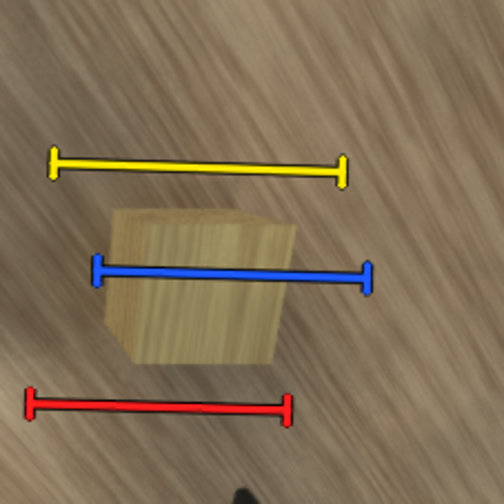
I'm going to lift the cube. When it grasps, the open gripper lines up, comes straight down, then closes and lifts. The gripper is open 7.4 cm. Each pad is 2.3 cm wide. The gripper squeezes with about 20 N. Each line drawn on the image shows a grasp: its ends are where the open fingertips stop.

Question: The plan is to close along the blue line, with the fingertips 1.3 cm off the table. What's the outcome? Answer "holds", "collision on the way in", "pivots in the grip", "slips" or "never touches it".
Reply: holds
